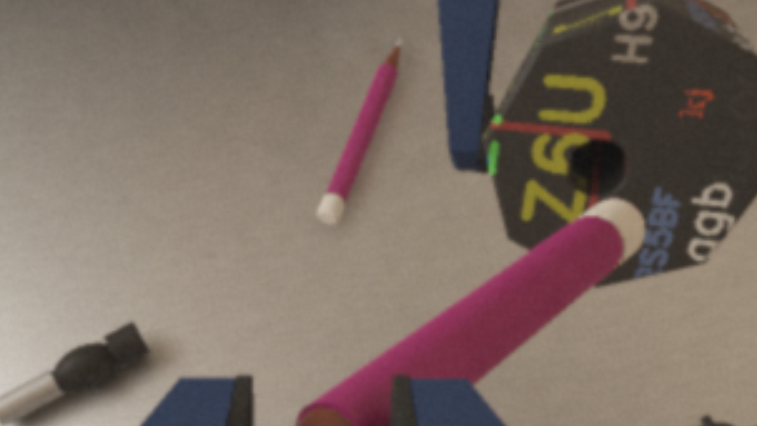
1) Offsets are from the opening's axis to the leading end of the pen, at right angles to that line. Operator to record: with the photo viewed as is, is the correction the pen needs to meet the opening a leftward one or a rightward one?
Leftward
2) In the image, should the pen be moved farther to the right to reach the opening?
No
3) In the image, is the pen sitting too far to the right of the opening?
Yes
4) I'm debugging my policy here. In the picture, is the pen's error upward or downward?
Downward
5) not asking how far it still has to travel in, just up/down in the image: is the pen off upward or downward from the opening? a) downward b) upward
a
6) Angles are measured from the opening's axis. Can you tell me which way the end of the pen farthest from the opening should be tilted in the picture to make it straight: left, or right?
Right
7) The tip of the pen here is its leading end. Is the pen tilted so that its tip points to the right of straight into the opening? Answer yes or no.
yes
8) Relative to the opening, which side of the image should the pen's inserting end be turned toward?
Left
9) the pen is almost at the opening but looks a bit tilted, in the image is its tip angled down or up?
its tip is angled up.
